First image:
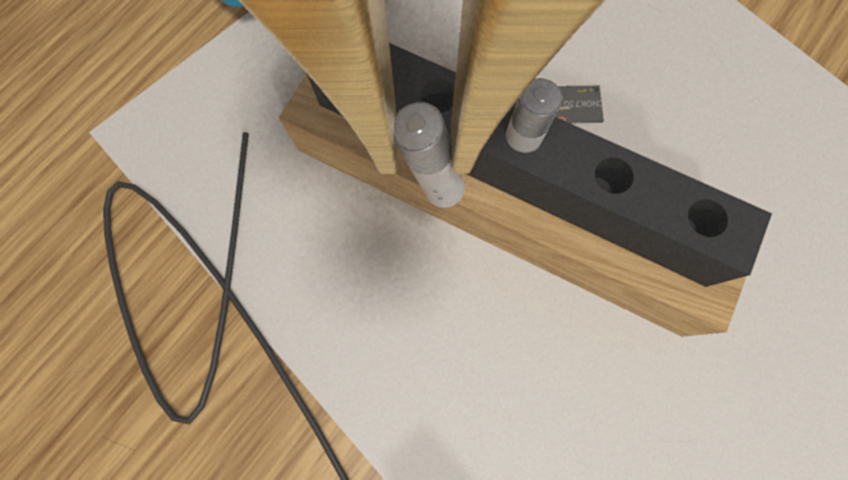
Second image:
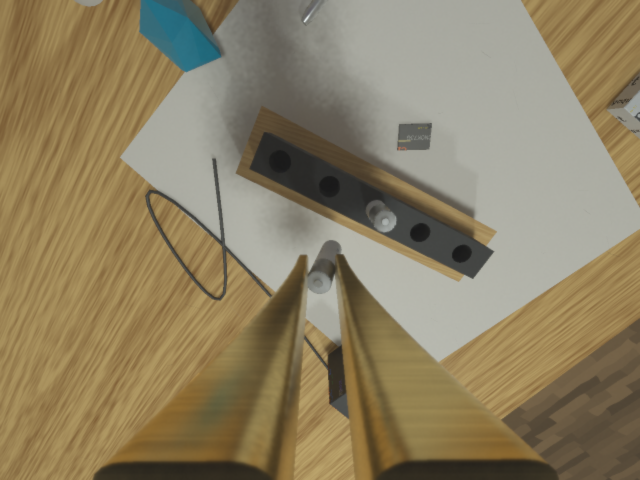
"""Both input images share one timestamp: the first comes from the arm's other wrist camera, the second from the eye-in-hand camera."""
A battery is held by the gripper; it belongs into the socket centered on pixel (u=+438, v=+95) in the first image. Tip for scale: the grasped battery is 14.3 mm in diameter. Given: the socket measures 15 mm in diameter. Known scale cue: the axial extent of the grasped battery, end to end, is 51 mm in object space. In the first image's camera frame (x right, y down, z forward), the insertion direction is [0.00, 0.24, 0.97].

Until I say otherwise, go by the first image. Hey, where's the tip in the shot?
(445, 189)

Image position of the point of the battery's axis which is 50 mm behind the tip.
(416, 126)

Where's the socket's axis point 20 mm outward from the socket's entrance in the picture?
(440, 66)

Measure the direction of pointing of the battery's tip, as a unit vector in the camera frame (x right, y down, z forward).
[0.19, 0.23, 0.95]

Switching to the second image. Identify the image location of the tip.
(331, 249)

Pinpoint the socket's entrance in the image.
(329, 186)

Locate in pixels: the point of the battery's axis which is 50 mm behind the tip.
(318, 282)

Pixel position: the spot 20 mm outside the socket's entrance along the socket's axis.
(330, 191)

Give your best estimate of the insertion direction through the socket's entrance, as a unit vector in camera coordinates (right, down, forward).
[0.00, -0.34, 0.94]

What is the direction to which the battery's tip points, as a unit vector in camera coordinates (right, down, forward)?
[0.19, -0.34, 0.92]

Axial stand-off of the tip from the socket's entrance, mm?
9.5 mm

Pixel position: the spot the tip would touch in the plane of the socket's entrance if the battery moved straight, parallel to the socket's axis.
(331, 244)

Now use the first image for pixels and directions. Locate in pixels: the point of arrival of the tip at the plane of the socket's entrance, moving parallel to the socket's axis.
(444, 197)

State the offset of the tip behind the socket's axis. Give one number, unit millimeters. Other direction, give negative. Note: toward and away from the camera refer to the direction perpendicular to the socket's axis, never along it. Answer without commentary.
-42.7

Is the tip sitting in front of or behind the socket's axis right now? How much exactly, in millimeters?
in front, 42.7 mm

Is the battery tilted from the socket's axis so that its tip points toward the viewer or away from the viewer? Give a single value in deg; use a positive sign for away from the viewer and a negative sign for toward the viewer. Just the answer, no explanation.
1.1

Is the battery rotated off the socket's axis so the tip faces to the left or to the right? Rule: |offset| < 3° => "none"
right
